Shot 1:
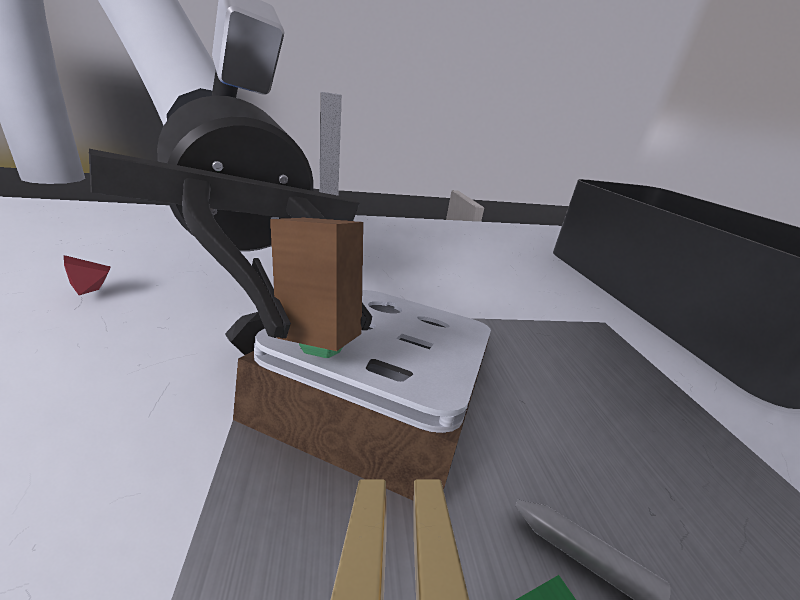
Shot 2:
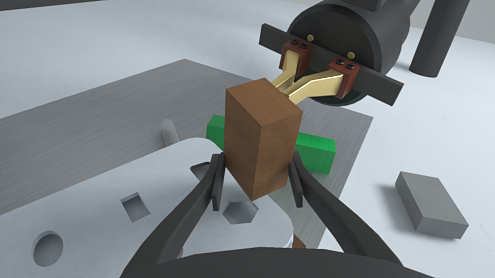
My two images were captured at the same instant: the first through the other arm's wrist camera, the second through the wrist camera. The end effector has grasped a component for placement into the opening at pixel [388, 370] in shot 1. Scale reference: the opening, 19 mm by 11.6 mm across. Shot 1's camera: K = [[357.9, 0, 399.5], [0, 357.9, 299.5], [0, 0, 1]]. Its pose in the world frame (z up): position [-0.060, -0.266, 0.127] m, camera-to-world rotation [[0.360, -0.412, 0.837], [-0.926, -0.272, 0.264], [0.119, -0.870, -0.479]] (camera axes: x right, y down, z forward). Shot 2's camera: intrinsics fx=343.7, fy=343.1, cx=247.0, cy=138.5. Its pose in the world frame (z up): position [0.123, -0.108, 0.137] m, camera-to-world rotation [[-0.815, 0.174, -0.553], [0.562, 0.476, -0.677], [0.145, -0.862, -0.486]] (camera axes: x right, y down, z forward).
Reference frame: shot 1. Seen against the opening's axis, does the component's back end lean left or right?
left
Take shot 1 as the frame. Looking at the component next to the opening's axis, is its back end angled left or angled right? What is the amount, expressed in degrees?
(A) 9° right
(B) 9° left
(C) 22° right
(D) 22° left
B
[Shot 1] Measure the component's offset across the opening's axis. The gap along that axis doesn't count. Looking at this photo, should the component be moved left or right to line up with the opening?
It should be moved right.
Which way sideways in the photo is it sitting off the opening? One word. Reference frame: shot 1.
left
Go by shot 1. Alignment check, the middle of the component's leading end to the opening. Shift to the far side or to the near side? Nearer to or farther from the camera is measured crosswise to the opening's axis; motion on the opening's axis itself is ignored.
far side
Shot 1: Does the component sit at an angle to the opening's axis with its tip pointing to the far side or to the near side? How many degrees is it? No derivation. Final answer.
near side, 1°
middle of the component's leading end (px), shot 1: (320, 352)
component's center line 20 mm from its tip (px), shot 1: (319, 301)
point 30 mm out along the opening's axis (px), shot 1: (403, 299)
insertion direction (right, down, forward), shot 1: [-0.20, 0.94, 0.27]
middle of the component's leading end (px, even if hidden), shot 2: (252, 183)
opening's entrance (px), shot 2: (206, 172)
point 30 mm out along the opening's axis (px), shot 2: (198, 124)
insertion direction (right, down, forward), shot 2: [0.05, 0.80, 0.60]
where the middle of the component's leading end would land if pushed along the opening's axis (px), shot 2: (252, 189)
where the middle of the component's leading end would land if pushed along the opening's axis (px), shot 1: (319, 362)
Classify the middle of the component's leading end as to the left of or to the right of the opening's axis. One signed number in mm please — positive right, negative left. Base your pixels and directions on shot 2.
21.9
